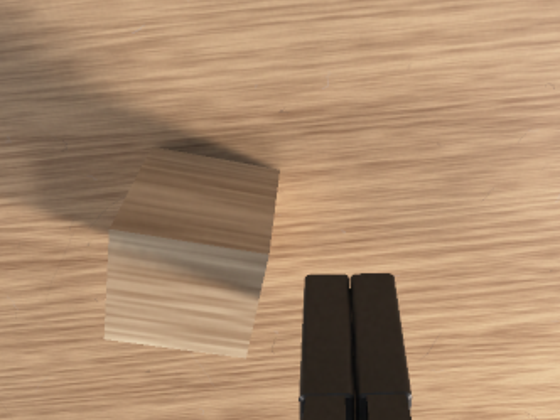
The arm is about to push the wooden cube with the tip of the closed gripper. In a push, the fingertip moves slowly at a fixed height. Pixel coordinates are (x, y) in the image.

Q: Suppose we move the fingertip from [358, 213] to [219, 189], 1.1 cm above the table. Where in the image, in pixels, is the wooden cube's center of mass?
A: [197, 249]

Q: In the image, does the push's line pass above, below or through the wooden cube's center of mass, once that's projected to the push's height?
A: Above it

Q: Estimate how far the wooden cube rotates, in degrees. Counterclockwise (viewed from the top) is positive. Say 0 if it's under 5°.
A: 41
